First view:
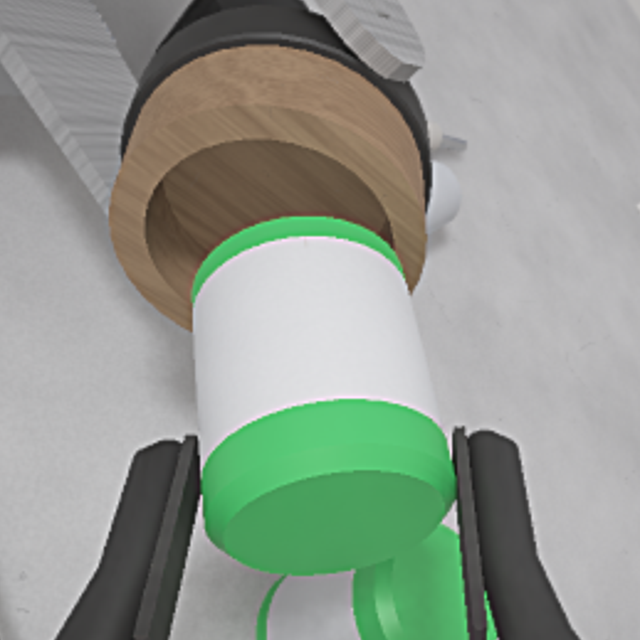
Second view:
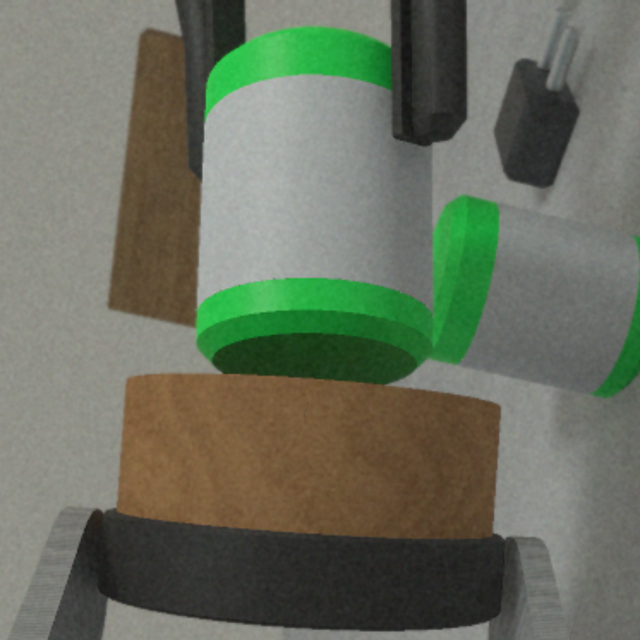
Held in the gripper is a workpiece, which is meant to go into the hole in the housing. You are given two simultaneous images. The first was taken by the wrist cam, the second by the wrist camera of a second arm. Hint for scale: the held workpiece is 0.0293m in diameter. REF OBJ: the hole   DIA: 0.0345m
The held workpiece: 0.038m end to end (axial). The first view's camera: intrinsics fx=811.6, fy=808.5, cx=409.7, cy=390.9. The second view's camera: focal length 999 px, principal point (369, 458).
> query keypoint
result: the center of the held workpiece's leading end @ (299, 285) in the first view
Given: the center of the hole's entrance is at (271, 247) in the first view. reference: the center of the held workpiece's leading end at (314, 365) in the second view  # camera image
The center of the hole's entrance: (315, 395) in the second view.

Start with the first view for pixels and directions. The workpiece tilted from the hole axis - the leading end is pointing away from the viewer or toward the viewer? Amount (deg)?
4° toward
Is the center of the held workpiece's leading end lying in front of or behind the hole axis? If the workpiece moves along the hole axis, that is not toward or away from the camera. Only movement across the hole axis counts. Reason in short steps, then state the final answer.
The first view: leading end at (299, 285), hole at (271, 247)
The second view: leading end at (314, 365), hole at (315, 395)
Let g be the gap along the axis, d the offset away from the first view's camera, and s the offset to the right in the first view
s ≈ 4.4 mm
In the first view it looks 4.6 mm out along the axis: 0.64 g + 0.77 d - 0.02 s = 4.6
In the second view it looks 3.8 mm out along the axis: 1.0 g - 0.04 d - 0.06 s = 3.8
Solving: g = 4.2 mm, d = 2.6 mm
So: behind
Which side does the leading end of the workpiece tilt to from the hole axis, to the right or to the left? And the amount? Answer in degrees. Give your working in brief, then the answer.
Leading end at (299, 285)
30 mm back along its center line: (327, 467)
If it were straight, that would be at (283, 458)
The difference has a component of 45.4 px to the right
At about 8.53 px/mm, that's 45.4 / 8.53 = 5.3 mm
Its back end leans asin(5.3 / 30) = 10° that way, so its leading end points to the left
So: 10° left
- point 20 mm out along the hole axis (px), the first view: (258, 350)
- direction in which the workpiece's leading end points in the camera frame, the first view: [-0.19, -0.80, 0.57]
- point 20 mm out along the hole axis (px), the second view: (327, 228)
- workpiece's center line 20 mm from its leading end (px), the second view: (317, 214)
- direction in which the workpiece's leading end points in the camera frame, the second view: [-0.01, 0.98, -0.19]
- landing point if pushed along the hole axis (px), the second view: (312, 398)
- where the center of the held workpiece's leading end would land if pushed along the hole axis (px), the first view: (300, 266)
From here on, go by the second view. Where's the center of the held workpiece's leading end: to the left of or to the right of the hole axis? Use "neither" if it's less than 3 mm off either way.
neither
